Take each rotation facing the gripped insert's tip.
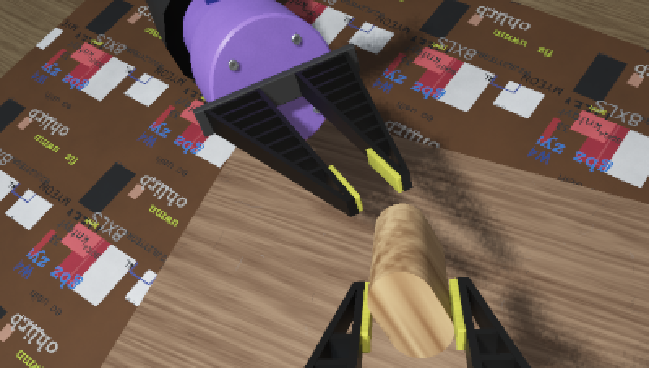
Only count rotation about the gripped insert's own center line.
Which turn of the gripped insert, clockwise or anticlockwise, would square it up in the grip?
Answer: Anticlockwise
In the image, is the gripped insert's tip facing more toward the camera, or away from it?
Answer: Away
